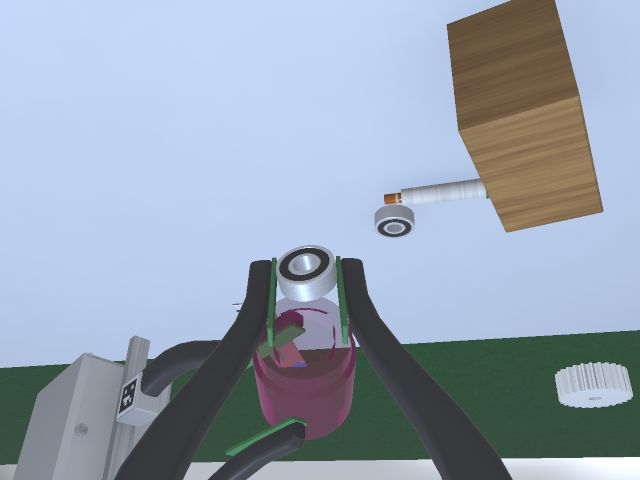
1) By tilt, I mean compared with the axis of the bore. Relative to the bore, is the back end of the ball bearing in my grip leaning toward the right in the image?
No
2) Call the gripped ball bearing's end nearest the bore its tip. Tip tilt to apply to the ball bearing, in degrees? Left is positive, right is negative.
+11°
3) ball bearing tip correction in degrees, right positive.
-11
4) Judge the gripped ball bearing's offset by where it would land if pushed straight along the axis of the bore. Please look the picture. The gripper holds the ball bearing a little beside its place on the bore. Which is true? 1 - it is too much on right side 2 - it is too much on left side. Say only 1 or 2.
1
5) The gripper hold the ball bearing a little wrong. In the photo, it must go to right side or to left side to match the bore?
Left side
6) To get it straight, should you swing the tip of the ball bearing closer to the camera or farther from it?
farther
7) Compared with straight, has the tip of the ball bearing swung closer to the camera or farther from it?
closer
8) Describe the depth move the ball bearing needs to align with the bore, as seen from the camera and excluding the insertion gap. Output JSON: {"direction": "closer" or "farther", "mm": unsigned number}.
{"direction": "closer", "mm": 16.3}
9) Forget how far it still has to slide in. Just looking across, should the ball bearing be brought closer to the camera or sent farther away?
closer
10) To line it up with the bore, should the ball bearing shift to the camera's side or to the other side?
the camera's side
